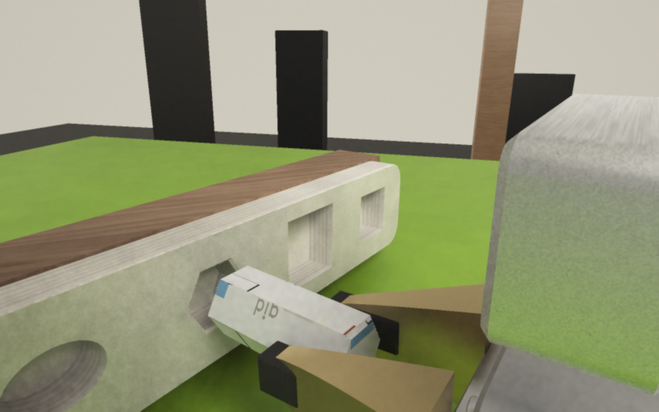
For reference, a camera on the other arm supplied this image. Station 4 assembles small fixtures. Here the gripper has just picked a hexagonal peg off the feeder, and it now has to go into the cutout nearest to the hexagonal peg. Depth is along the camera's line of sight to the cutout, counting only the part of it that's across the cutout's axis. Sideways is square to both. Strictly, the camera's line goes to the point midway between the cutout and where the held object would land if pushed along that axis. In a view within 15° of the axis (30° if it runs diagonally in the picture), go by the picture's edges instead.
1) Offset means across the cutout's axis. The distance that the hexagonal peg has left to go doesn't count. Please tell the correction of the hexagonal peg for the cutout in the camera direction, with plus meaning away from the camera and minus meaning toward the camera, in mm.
+2.0 mm

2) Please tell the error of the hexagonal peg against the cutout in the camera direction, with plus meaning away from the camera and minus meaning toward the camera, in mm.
-2.0 mm

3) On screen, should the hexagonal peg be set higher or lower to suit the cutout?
lower

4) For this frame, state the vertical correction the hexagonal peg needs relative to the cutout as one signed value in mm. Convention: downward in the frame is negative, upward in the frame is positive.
-1.1 mm

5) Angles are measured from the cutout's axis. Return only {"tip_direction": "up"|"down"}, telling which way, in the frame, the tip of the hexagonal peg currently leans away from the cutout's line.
{"tip_direction": "up"}

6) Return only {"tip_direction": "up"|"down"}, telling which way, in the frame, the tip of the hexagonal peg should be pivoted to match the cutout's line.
{"tip_direction": "down"}
